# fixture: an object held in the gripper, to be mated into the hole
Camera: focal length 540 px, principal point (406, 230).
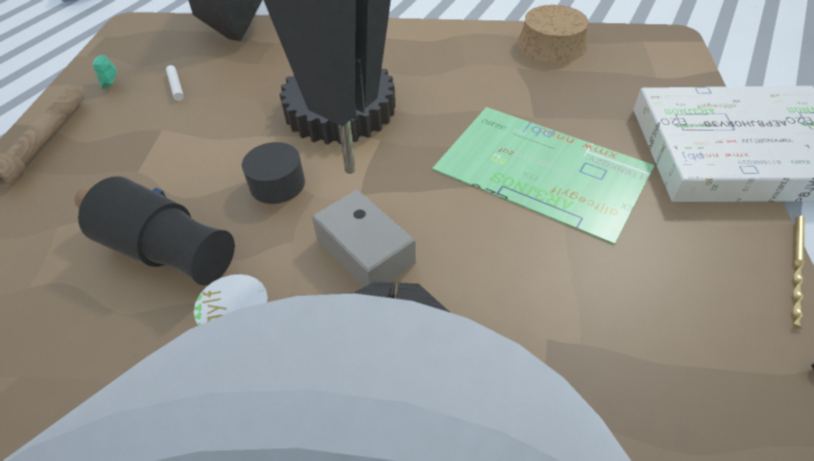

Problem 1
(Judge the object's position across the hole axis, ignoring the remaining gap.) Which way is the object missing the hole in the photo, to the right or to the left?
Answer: It's missing it to the left.
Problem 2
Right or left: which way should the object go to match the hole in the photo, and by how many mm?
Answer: Right, 1.2 mm
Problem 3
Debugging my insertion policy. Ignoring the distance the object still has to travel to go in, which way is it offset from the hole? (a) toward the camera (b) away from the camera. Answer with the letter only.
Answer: b
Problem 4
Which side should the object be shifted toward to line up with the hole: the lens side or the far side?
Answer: the lens side
